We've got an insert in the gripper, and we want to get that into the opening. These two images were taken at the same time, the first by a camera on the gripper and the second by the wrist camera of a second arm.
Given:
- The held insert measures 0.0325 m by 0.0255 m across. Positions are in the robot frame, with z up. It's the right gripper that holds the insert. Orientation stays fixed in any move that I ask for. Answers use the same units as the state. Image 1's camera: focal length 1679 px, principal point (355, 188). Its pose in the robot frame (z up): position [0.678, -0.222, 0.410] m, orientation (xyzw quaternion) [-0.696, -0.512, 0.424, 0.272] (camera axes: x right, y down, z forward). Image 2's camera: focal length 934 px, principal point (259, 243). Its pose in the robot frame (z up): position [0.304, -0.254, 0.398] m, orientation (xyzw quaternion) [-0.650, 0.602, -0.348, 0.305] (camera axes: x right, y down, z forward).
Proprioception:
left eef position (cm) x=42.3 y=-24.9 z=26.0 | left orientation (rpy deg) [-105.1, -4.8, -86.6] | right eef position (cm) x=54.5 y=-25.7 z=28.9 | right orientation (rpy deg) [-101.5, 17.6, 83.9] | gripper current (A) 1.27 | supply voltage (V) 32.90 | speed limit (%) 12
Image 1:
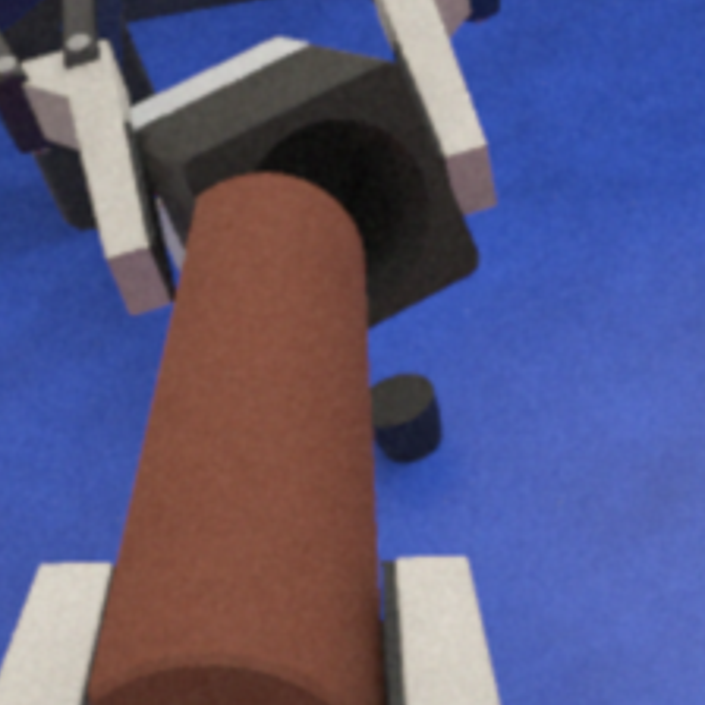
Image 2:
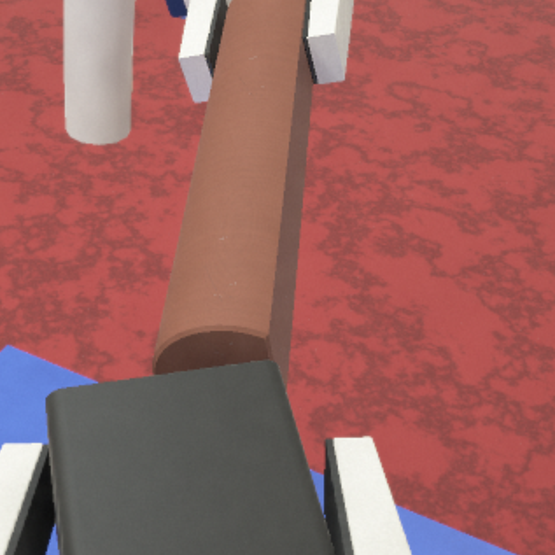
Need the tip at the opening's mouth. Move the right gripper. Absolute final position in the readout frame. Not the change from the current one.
x=53.2 y=-24.4 z=28.6
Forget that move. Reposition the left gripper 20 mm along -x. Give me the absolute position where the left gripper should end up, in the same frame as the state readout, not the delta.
x=40.3 y=-24.9 z=26.0
